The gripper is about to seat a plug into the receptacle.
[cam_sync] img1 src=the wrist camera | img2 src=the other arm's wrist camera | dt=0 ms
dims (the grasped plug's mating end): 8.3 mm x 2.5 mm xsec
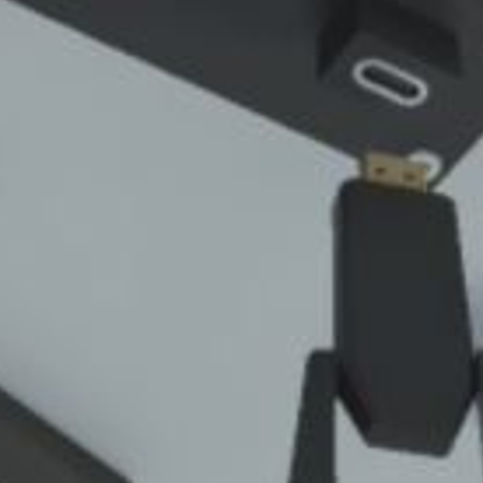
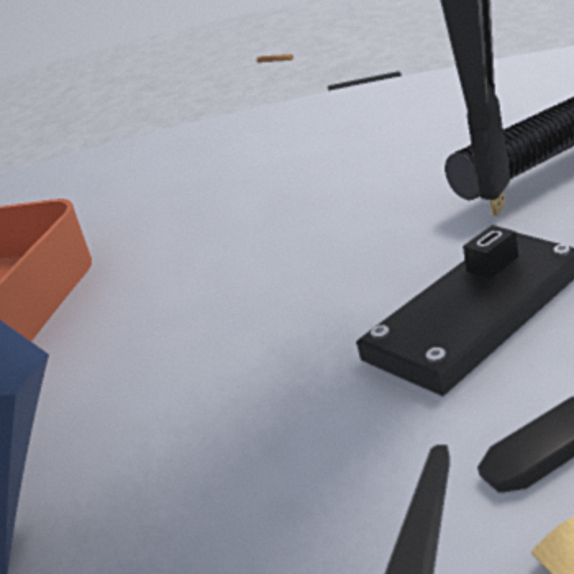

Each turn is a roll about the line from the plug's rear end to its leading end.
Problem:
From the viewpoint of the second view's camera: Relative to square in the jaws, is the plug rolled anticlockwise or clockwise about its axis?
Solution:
Clockwise

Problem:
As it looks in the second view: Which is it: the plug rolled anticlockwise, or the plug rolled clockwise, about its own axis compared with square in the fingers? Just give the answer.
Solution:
Clockwise

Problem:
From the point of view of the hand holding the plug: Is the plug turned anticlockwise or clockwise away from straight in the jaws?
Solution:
Clockwise

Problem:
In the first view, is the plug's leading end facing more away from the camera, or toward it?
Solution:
Away
